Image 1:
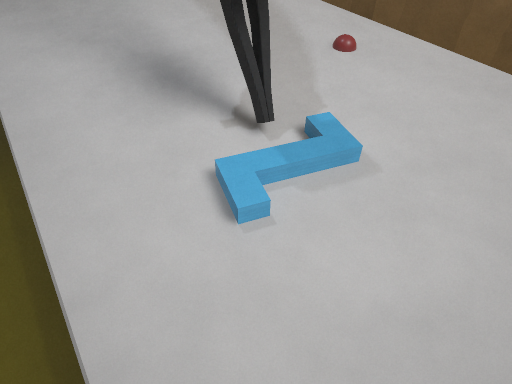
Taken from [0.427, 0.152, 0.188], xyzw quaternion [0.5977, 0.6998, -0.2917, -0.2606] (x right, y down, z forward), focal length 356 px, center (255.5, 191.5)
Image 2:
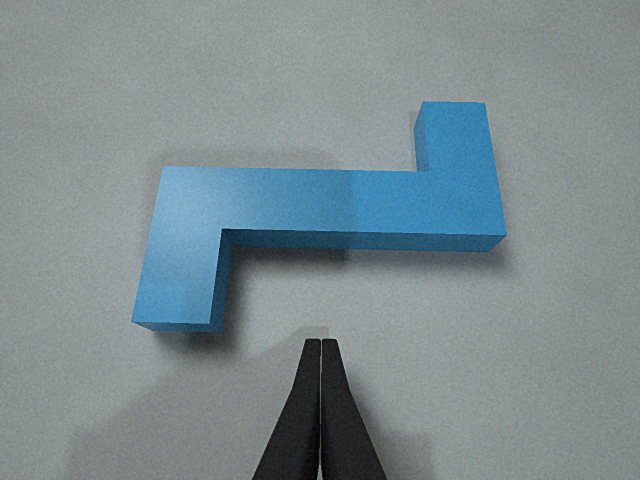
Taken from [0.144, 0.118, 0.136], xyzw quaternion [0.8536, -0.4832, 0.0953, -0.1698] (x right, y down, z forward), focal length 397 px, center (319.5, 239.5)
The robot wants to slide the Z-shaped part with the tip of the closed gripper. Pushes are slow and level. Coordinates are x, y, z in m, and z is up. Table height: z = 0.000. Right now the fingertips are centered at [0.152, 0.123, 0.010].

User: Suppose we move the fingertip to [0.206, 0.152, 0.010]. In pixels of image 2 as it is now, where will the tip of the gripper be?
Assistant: [327, 194]

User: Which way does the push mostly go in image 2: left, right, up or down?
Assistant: up

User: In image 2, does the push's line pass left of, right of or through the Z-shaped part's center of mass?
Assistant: Through it

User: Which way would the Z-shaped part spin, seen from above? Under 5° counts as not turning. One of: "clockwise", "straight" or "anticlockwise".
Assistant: straight
